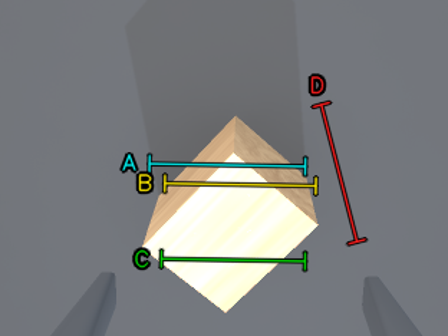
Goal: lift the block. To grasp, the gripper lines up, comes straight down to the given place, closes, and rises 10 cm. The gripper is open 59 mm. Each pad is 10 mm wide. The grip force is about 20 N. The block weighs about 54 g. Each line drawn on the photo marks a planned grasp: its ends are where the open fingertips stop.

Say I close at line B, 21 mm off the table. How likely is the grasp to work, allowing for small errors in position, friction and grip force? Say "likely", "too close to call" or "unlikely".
unlikely
